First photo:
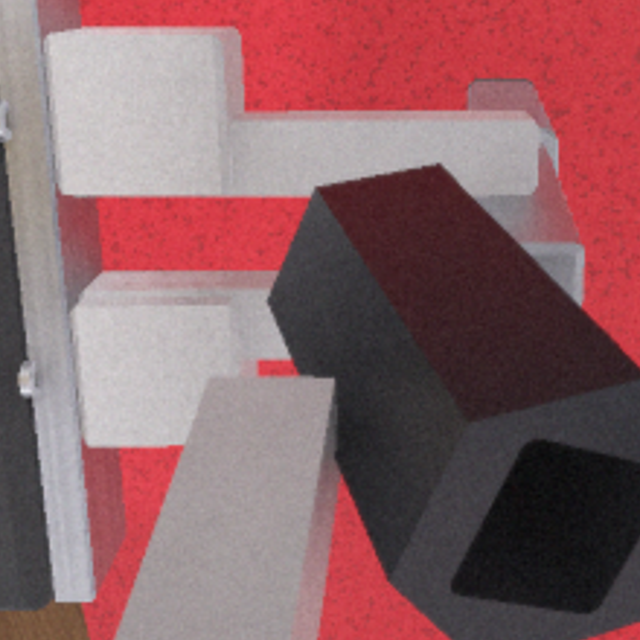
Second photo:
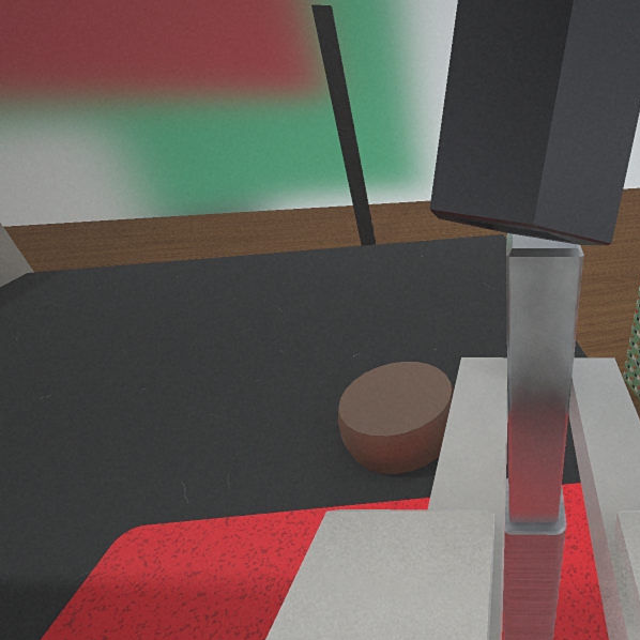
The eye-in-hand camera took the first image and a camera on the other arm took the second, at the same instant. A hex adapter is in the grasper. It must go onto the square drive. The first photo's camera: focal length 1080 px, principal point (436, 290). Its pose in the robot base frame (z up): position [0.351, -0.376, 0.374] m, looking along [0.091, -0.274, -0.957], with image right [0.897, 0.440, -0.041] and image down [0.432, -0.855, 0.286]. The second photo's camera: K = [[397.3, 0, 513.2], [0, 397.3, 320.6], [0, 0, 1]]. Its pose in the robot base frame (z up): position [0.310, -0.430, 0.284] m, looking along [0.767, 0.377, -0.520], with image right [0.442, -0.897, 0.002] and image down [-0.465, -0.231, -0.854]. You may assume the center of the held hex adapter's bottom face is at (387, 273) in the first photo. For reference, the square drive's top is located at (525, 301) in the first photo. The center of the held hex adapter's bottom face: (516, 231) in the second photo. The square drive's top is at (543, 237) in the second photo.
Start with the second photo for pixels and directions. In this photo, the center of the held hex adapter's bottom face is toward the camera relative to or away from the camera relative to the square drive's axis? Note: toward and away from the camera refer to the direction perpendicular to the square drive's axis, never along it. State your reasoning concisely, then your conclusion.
The second photo: leading end at (516, 231), square drive at (543, 237)
The first photo: leading end at (387, 273), square drive at (525, 301)
Let g be the gap along the axis, d the offset away from the second photo's camera, and s the offset to the right in the second photo
s ≈ -4.1 mm
In the second photo it looks 0.7 mm out along the axis: 0.94 g + 0.33 d + 0.01 s = 0.7
In the first photo it looks -13.7 mm across the axis (right is positive): 0.98 d - 0.19 s = -13.7
Solving: g = 6.0 mm, d = -14.8 mm
Final answer: toward
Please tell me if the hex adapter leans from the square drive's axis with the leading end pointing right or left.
left
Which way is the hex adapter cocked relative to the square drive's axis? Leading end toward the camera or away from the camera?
toward
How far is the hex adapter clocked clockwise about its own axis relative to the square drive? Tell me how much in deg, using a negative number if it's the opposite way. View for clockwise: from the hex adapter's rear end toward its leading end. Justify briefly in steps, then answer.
Across its leading end, its midline runs from (440, 219) to (604, 244)
Matched to the square drive, that would run from (427, 214) to (603, 246)
So it's rolled about 24° clockwise
Final answer: 24
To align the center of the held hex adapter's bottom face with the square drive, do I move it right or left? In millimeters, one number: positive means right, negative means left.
4.1
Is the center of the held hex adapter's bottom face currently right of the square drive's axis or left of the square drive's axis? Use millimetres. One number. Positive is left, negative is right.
4.1
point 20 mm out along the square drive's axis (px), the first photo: (533, 365)
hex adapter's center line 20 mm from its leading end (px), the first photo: (452, 368)
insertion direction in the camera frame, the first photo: [0.04, -0.28, 0.96]
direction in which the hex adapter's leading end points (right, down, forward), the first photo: [-0.32, -0.43, 0.84]
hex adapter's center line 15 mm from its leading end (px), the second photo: (536, 112)
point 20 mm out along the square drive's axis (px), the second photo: (548, 106)
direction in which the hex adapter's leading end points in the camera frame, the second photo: [-0.17, 0.97, 0.17]
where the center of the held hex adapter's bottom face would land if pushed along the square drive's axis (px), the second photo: (516, 271)
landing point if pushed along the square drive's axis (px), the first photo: (392, 258)
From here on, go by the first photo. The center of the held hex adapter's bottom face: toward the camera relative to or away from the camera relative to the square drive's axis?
toward
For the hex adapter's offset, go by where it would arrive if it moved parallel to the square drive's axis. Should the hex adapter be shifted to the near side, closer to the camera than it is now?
No
